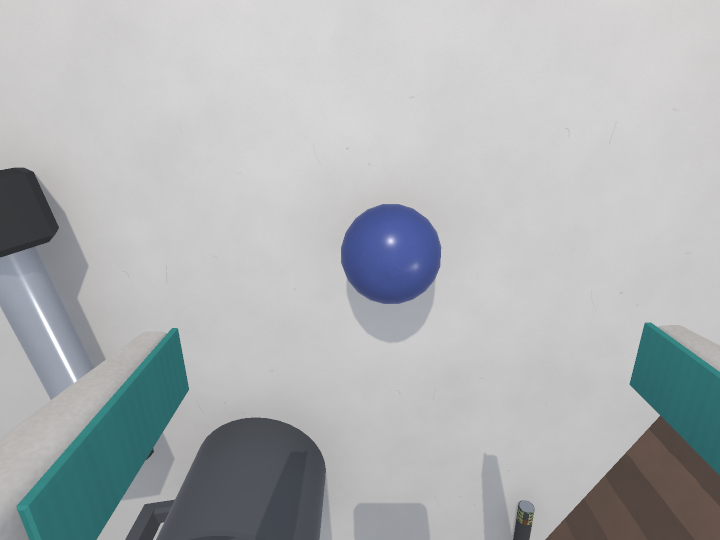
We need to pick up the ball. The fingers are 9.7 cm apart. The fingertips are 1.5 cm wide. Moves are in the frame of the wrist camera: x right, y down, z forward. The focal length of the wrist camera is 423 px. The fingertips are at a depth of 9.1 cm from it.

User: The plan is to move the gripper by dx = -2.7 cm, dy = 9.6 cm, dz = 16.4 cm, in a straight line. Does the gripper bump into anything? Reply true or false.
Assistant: true

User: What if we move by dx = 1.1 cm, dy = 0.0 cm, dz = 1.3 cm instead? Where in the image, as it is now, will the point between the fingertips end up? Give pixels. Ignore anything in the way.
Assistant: [450, 345]

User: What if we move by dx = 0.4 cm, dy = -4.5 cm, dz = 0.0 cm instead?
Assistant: [428, 149]

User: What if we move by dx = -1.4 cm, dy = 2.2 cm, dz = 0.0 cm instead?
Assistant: [343, 460]

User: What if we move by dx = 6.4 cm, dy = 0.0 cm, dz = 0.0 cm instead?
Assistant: [708, 356]
